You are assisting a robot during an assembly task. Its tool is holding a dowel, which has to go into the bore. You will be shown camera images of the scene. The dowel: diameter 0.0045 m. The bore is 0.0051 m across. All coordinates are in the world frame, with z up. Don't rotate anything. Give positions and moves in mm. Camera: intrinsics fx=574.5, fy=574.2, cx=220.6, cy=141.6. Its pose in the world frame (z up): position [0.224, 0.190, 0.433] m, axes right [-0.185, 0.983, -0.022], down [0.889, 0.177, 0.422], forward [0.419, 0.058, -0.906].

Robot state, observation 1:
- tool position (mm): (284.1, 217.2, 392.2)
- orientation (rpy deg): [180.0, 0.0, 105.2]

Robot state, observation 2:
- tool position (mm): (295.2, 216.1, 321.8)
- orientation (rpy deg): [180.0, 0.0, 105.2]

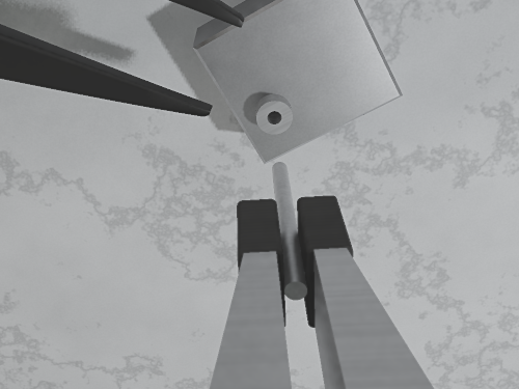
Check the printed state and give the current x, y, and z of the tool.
(295.2, 216.1, 321.8)
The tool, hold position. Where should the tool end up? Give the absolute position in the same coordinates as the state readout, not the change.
(295.2, 216.1, 321.8)
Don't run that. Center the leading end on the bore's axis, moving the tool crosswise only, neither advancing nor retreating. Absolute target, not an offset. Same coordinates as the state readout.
(296.4, 217.5, 321.8)
